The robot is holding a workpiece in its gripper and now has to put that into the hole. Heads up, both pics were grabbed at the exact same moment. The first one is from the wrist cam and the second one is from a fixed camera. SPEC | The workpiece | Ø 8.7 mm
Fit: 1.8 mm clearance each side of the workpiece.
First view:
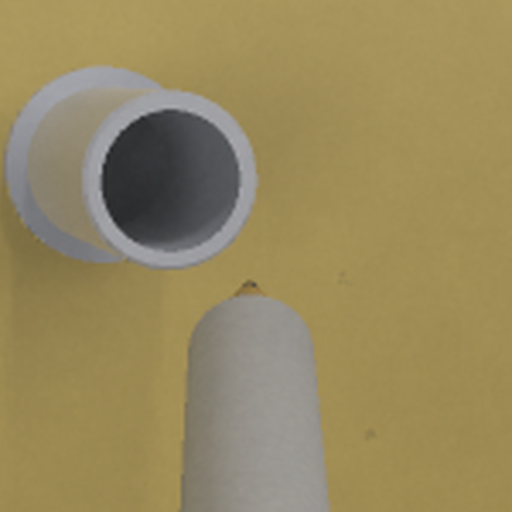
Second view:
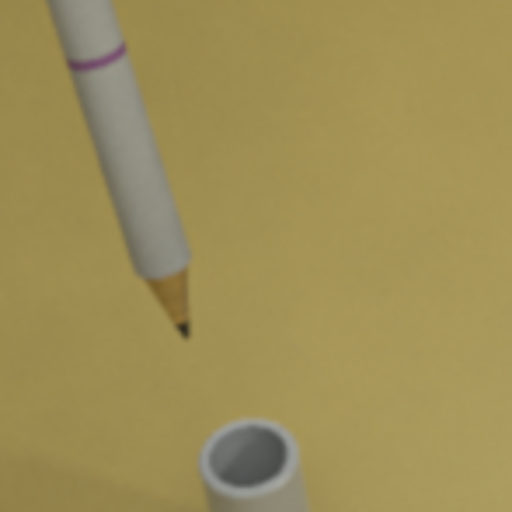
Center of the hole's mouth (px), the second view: (248, 456)
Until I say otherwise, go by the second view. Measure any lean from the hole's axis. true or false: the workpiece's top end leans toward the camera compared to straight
false
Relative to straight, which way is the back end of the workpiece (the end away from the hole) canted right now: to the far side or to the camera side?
Far side
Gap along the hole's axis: 27 mm
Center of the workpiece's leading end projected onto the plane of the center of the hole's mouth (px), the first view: (170, 255)
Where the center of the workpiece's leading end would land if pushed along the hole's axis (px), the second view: (210, 446)
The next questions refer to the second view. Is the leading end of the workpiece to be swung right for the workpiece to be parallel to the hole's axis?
No
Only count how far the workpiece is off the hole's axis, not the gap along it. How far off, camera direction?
4 mm too far from the camera.
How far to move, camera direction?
4 mm toward the camera.
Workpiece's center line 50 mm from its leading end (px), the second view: (93, 46)
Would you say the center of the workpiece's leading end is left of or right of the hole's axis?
Left
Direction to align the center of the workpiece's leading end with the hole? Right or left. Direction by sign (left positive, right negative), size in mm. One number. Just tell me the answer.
-5
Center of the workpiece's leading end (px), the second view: (186, 337)
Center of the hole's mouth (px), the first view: (171, 181)
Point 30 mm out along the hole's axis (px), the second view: (223, 333)
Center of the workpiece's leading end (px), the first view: (249, 286)
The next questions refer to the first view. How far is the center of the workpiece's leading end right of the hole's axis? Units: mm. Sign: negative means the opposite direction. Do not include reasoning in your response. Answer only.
0
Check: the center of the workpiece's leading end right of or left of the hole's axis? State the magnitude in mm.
0 mm
